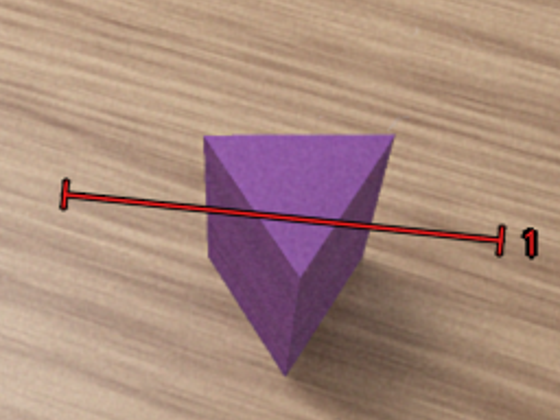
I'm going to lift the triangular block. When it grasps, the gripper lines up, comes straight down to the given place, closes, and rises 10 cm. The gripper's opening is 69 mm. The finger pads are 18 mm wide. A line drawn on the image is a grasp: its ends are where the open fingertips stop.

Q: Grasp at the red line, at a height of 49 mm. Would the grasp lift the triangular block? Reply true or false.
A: false
